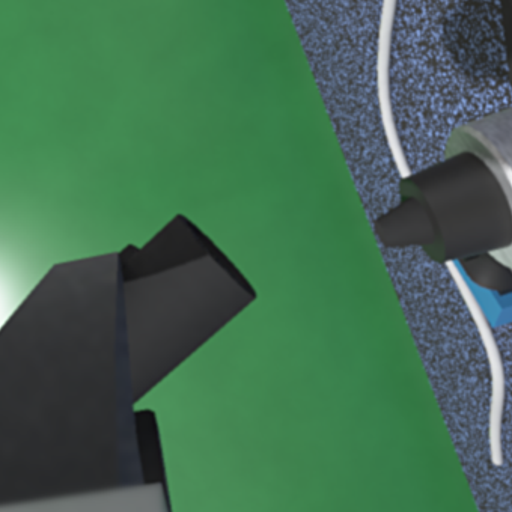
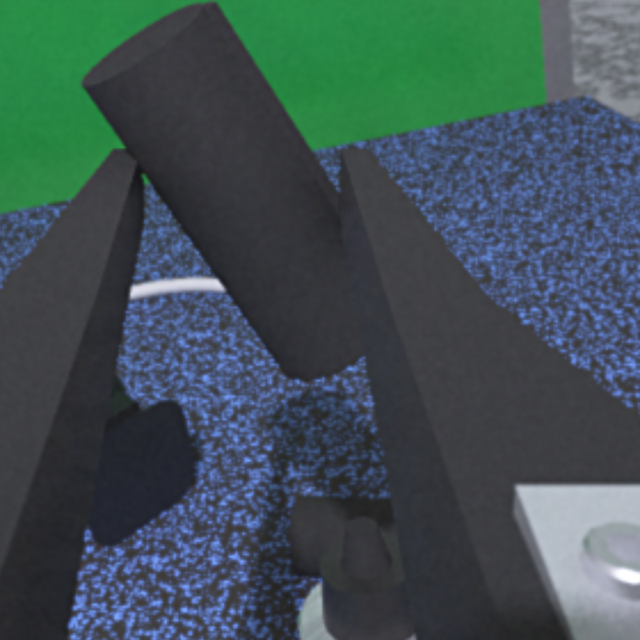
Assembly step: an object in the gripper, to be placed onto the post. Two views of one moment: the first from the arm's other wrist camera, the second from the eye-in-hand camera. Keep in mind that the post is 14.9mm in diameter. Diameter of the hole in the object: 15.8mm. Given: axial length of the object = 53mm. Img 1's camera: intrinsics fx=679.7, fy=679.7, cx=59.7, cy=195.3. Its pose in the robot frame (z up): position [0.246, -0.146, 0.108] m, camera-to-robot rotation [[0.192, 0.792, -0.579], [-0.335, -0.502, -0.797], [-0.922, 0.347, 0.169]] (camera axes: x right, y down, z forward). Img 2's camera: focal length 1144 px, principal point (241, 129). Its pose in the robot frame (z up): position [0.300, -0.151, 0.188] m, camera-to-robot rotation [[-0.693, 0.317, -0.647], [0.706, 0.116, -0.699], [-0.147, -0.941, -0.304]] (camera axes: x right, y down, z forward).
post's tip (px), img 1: (380, 234)
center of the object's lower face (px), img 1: (218, 253)
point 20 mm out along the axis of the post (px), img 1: (250, 277)
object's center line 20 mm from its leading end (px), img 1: (135, 327)
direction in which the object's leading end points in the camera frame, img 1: [0.70, -0.69, -0.20]
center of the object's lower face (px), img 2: (338, 335)
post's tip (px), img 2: (361, 527)
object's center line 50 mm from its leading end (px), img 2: (152, 59)
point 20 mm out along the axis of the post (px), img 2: (344, 405)
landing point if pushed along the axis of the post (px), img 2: (356, 468)
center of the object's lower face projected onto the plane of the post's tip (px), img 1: (349, 208)
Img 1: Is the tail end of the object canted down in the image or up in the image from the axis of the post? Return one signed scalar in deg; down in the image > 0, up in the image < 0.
+22
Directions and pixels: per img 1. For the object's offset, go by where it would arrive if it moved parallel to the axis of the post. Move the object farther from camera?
No
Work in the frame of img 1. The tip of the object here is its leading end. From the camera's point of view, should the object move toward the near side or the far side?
Toward the near side.
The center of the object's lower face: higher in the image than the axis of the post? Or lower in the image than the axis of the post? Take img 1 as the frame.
higher
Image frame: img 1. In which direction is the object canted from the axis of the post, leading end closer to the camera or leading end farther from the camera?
closer
